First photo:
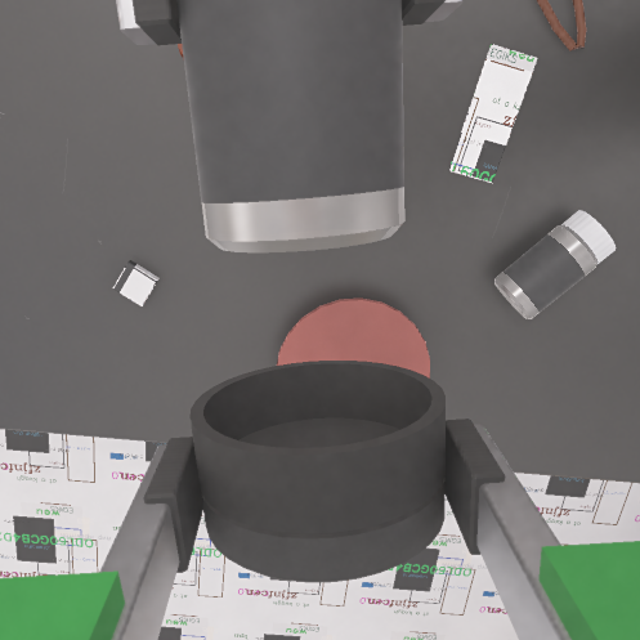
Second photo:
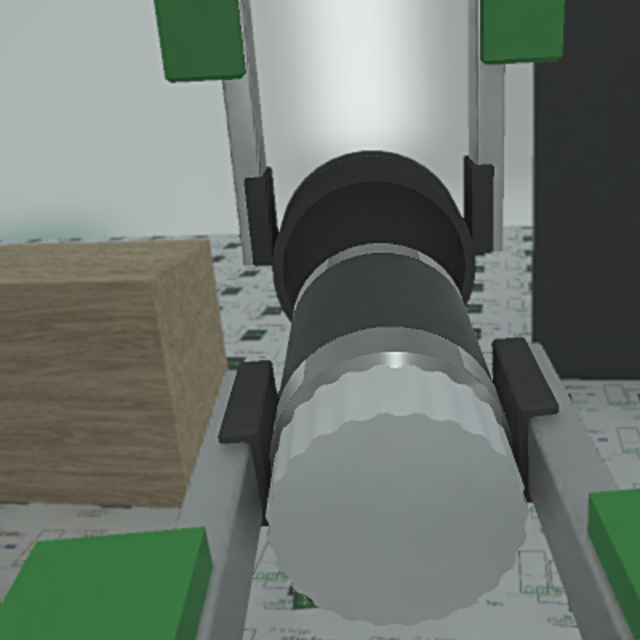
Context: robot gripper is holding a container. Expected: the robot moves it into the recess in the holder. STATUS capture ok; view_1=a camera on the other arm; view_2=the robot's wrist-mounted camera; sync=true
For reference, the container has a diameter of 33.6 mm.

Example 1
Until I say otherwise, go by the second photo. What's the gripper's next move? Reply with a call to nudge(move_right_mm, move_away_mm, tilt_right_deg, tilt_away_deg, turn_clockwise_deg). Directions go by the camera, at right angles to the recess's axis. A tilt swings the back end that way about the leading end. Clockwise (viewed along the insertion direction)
nudge(0.0, 0.0, 0, 0, 0)
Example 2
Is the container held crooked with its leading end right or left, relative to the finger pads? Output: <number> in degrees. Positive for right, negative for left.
0
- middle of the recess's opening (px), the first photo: (316, 398)
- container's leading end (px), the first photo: (305, 239)
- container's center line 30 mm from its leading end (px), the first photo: (291, 41)
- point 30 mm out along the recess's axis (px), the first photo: (305, 235)
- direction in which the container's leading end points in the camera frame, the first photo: [0.08, 0.94, 0.34]
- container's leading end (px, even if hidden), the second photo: (378, 322)
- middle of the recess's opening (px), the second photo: (374, 271)
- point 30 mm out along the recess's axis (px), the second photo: (379, 323)
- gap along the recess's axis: 29 mm
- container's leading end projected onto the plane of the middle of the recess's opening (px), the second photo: (374, 271)
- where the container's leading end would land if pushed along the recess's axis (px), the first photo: (316, 398)
